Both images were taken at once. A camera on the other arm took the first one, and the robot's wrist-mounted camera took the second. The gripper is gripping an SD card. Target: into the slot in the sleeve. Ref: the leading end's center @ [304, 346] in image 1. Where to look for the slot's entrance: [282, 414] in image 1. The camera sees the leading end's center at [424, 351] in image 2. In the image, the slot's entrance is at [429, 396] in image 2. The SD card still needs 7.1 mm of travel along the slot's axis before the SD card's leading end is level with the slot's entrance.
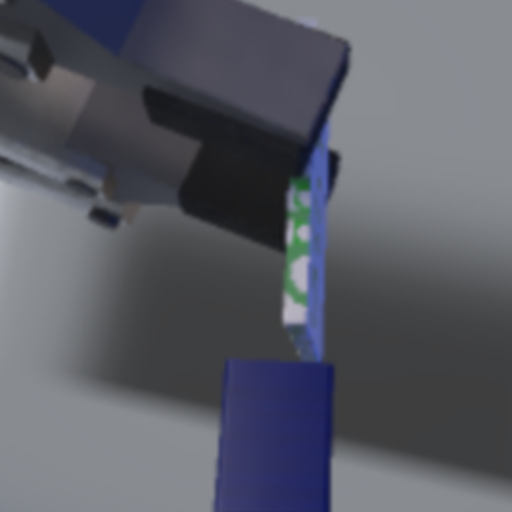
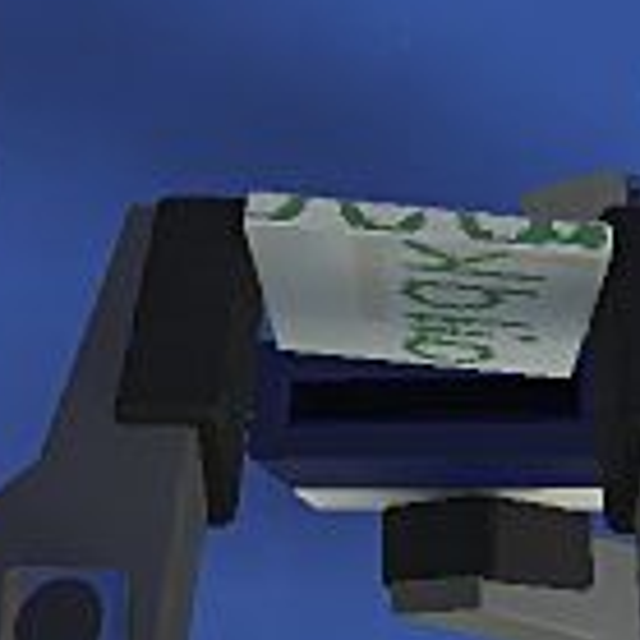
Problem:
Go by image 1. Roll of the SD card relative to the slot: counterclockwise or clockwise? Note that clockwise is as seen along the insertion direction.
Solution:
Clockwise
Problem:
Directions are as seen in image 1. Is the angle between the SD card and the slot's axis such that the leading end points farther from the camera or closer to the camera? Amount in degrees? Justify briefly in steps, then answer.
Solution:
Leading end at [304, 346]
20 mm back along its center line: [310, 165]
If it were straight, that would be at [311, 179]
The difference has a component of 16.4 px closer to the camera
At about 4.44 px/mm, that's 16.4 / 4.44 = 3.7 mm
Its rear end leans asin(3.7 / 20) = 11° that way, so its leading end points farther from the camera
Answer: 11° farther
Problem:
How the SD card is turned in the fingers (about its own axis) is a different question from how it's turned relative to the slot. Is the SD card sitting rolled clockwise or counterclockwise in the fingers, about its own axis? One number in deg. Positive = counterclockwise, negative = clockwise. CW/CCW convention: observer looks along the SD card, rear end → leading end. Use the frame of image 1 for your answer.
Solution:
-4
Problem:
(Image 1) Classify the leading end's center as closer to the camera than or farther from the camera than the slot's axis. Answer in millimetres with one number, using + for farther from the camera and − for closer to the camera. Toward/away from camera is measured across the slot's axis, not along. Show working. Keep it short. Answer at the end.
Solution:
Image 1: leading end at [304, 346], slot at [282, 414]
Image 2: leading end at [424, 351], slot at [429, 396]
Let g be the gap along the axis, d the offset away from image 1's camera, and s the offset to the right in image 1
s ≈ 1.9 mm
In image 1 it looks 7.0 mm out along the axis: 0.96 g - 0.29 d = 7.0
In image 2 it looks 1.8 mm across the axis (right is positive): -0.79 d + 0.61 s = 1.8
Solving: g = 7.0 mm, d = -0.8 mm
Answer: -0.8
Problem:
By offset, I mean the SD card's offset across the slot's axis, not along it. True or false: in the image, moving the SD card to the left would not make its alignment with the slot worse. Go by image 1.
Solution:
True
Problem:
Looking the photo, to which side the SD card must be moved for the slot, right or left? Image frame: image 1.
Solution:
Left
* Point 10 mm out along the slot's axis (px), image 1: [287, 322]
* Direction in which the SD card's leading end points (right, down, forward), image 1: [-0.05, 0.94, -0.33]
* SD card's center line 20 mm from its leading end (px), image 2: [426, 277]
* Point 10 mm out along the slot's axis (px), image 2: [408, 366]
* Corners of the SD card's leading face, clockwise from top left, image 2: [283, 323], [570, 352], [568, 379], [279, 349]
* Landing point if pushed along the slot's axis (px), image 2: [439, 372]
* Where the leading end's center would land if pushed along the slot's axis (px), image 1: [301, 413]
